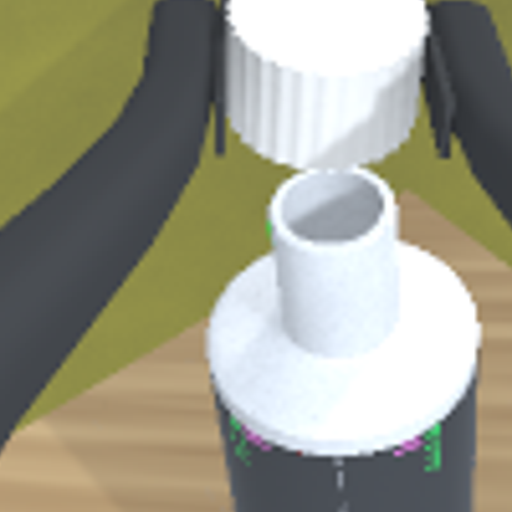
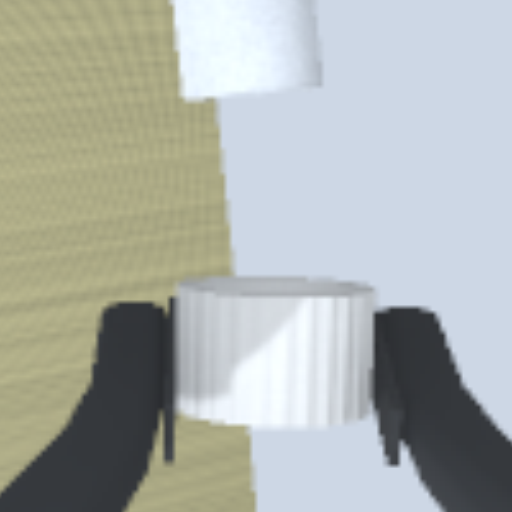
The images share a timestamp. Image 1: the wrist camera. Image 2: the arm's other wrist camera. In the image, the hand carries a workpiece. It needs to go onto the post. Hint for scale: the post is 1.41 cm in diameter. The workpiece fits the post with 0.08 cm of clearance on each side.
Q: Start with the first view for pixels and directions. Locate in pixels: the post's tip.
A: [332, 206]
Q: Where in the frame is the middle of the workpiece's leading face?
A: [321, 105]
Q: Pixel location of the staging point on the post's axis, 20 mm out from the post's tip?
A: [320, 68]
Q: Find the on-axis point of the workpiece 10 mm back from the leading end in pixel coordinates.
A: [326, 27]
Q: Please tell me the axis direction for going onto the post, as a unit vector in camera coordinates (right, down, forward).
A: [0.14, 0.81, 0.56]
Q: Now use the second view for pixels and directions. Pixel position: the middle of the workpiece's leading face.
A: [276, 286]
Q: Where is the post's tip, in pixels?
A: [253, 93]
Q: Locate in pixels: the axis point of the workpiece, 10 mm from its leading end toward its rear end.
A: [273, 387]
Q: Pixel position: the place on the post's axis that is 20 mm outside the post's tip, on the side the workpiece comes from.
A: [273, 292]
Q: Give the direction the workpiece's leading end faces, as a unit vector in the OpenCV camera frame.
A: [0.02, -1.00, -0.09]
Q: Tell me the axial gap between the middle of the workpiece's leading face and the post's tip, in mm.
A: 18.9 mm
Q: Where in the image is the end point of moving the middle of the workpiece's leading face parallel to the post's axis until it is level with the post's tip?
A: [257, 93]
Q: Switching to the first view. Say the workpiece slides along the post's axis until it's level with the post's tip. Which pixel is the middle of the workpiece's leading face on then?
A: [332, 234]
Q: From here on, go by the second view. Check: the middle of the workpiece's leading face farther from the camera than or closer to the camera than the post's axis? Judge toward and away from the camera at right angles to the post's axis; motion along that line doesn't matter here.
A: Closer
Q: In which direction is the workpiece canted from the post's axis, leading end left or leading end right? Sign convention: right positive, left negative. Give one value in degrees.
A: 7
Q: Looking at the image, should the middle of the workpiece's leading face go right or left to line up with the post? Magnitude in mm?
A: Left, 0.3 mm
